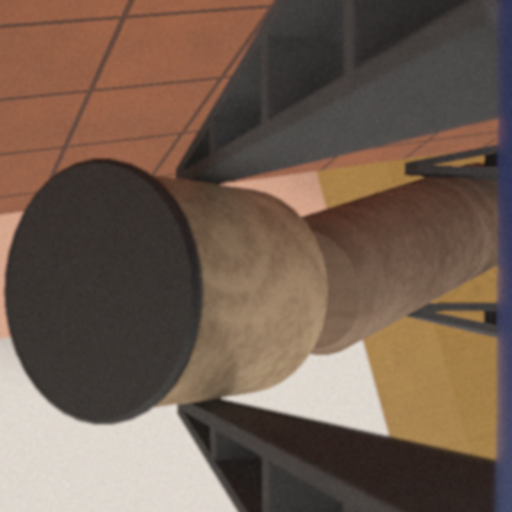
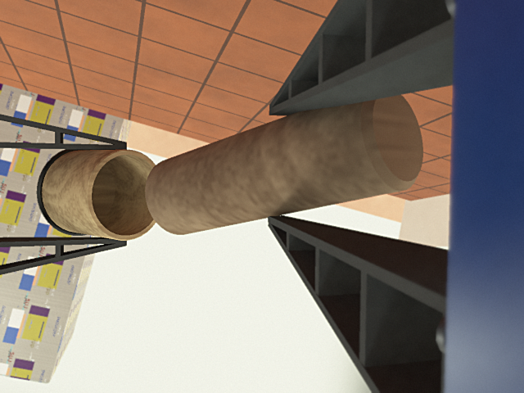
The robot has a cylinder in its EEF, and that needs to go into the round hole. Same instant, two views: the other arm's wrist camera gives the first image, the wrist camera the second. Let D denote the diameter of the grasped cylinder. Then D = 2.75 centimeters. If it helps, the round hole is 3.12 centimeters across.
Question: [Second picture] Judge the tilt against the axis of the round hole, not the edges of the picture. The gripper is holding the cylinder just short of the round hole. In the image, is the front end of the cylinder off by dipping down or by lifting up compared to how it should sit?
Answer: down
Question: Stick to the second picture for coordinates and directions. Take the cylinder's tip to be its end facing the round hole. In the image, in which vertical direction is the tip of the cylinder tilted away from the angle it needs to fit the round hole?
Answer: Down
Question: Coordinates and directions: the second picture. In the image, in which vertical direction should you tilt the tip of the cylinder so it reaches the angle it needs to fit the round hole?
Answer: Up
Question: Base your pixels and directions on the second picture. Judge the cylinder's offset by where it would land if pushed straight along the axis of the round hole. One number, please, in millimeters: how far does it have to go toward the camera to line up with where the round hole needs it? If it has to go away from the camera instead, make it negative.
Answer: +2.2 mm
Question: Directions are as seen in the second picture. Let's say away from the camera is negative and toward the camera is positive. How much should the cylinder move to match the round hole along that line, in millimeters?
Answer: +2.2 mm
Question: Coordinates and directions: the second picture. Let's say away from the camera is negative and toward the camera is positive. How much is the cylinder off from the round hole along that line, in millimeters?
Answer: -2.2 mm
